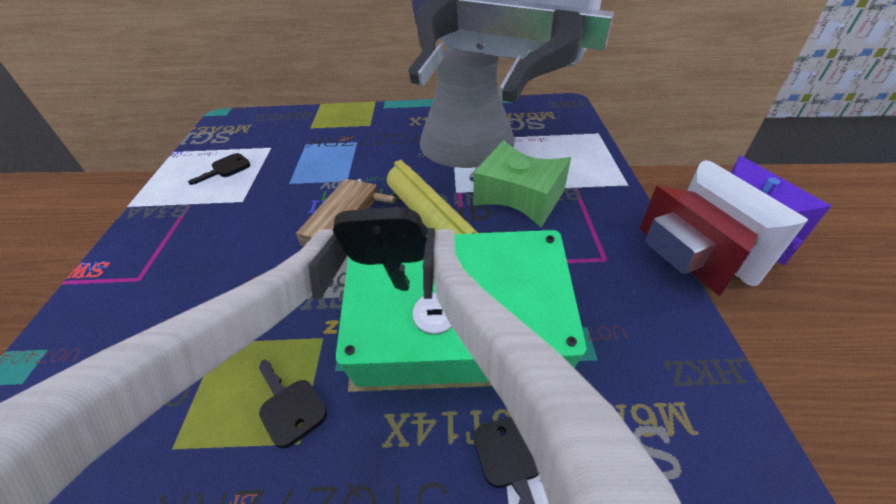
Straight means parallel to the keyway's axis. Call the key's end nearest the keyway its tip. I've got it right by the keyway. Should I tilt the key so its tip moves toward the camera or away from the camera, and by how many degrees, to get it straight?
Tip toward the camera, 3°
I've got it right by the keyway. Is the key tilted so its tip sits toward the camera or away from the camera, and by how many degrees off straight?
Tip away from the camera, 3°
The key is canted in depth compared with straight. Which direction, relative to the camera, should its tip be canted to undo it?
Toward the camera
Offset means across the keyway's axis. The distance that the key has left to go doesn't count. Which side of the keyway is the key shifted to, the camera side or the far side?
The camera side, 3.1 mm.
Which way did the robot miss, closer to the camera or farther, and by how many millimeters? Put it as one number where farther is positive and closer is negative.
-3.1 mm
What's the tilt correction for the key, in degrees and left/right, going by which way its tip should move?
5° left
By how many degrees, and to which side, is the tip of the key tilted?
5° to the right
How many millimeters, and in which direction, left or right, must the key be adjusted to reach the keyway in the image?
9.3 mm, right
